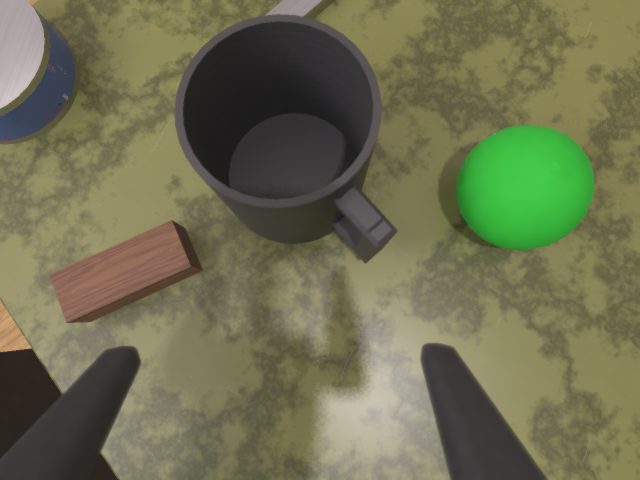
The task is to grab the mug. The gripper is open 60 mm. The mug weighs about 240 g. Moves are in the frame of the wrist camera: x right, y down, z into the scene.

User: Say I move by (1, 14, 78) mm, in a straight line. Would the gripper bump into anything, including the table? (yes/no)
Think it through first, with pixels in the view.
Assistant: Path of the gripper's tip: (279, 354) to (301, 335)
Height above the table: 158 mm to 79 mm
Nothing is in the way.
Answer: no
